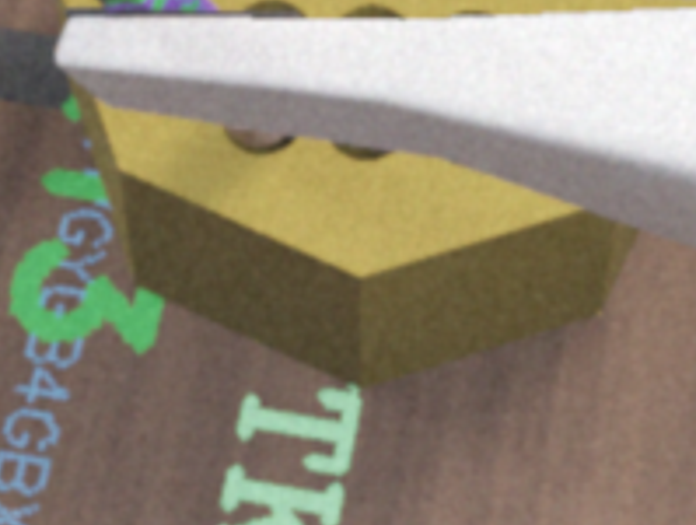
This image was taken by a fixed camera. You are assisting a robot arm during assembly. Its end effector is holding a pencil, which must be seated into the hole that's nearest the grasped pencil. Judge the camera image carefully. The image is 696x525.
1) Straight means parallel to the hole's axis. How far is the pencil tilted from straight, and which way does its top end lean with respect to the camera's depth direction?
10 degrees, top end toward the camera
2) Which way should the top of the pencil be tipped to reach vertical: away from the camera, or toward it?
away
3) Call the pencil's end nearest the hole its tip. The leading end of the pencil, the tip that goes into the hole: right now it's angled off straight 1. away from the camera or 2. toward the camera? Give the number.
1
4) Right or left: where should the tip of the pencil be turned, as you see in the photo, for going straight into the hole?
left
